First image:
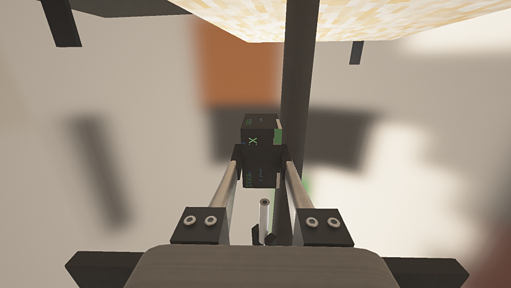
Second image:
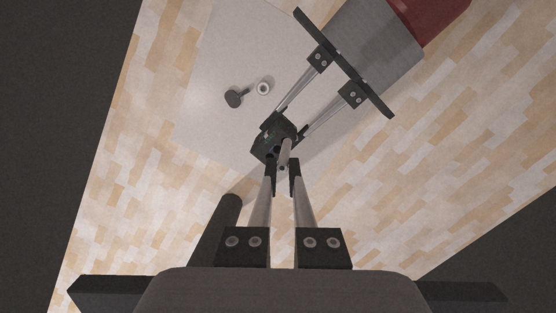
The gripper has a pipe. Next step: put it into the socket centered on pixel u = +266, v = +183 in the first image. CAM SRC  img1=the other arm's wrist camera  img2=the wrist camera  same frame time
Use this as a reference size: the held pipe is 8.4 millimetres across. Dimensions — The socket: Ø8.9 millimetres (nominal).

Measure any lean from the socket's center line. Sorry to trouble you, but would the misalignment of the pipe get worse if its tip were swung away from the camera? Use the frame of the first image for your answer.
No
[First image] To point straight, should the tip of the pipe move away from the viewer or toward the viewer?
away
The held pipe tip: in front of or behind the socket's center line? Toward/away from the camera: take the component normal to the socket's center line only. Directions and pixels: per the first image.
in front
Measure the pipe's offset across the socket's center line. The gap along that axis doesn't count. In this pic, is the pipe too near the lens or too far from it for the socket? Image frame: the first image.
Too near
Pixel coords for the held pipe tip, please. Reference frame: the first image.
[264, 202]
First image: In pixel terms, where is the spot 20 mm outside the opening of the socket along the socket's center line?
[266, 203]
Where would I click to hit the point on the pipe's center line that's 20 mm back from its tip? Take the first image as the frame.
[264, 219]
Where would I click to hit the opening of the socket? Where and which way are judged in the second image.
[285, 141]
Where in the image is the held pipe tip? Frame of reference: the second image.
[287, 142]
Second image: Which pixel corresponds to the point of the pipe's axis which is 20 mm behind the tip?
[285, 151]
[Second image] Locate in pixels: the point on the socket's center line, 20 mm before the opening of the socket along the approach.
[285, 149]
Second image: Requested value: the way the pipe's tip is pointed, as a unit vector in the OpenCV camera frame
[0.12, -0.46, 0.88]
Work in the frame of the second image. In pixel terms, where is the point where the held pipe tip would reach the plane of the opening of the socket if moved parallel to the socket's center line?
[287, 137]
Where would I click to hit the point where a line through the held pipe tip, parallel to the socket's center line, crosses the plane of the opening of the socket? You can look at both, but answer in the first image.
[264, 187]
